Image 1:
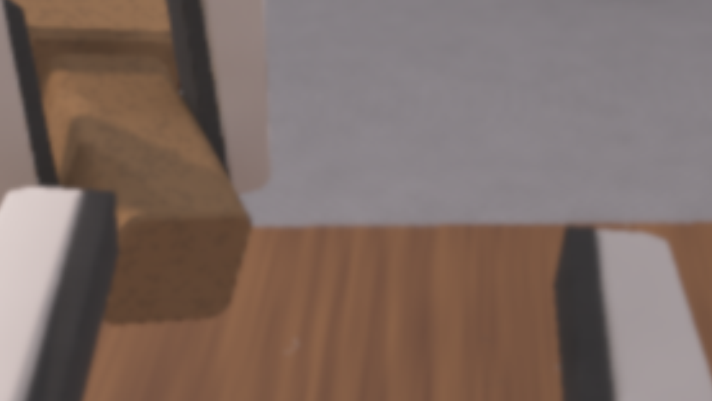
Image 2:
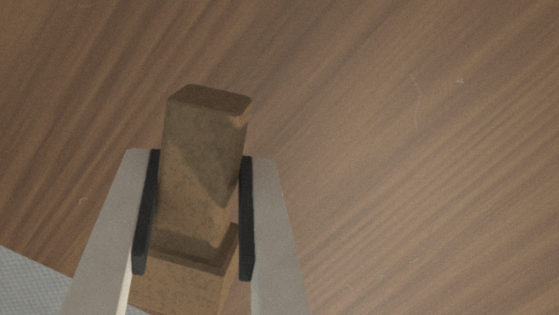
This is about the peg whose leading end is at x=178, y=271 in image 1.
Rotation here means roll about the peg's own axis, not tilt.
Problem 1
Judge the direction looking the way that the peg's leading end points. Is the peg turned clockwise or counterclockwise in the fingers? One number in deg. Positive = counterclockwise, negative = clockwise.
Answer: 15
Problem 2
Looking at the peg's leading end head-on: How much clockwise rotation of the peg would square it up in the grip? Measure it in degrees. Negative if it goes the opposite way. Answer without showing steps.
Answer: -15
